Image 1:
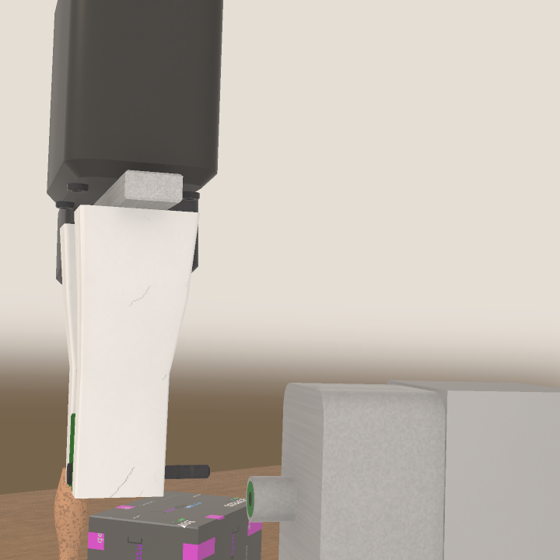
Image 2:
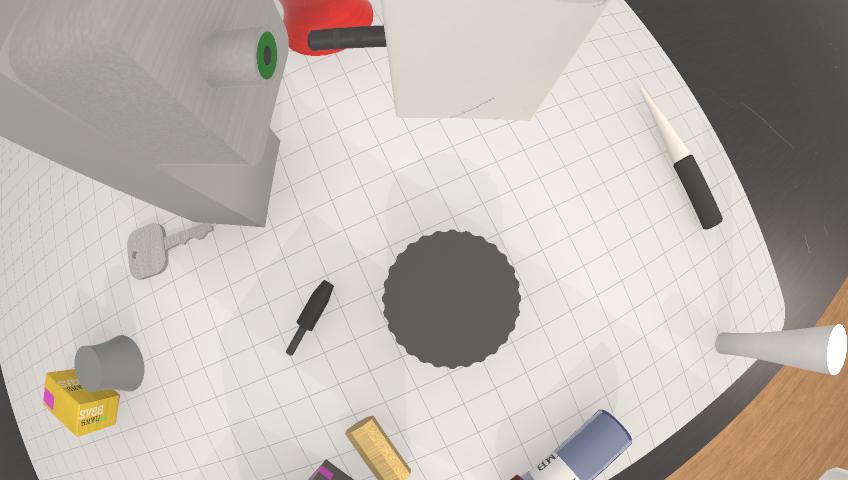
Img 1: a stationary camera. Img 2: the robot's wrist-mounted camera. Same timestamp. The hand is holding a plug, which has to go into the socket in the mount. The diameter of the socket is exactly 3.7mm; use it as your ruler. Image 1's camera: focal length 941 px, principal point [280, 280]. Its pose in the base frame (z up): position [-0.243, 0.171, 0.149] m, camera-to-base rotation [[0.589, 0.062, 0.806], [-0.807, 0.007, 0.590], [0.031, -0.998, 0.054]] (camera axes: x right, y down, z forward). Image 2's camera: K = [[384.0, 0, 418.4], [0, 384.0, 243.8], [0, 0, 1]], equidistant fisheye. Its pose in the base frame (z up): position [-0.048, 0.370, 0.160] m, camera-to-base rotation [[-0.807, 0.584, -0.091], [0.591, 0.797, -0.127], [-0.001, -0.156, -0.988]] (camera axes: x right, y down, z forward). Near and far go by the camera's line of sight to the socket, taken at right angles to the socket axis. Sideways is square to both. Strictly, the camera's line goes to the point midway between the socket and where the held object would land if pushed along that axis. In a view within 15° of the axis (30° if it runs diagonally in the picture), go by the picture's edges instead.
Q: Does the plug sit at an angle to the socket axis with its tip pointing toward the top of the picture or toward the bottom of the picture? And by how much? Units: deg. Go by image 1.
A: up, 0.8°
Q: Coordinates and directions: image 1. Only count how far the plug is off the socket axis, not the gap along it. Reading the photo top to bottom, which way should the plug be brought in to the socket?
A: Toward the bottom
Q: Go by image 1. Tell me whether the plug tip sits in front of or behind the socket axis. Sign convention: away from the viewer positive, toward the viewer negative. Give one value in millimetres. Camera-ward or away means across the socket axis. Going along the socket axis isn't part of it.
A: 1.3
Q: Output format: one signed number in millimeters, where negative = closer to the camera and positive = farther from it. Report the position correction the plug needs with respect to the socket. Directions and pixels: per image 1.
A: -1.3
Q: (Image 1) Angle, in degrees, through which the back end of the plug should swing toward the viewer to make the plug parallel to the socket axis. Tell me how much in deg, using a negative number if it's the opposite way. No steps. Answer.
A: -4.6
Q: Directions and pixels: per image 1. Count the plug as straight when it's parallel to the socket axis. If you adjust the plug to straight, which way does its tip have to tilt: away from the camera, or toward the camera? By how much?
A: Toward the camera, 4.6 degrees
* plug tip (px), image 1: [209, 471]
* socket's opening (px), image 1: [250, 499]
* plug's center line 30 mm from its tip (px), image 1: [89, 473]
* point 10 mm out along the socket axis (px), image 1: [211, 499]
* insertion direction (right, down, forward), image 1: [0.97, 0.04, 0.22]
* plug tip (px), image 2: [309, 40]
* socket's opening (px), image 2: [267, 55]
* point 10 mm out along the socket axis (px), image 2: [318, 53]
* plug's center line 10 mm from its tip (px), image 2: [371, 36]
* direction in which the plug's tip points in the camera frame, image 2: [-1.00, 0.00, 0.00]
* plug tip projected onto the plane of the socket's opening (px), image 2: [250, 44]
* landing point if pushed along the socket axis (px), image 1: [249, 471]
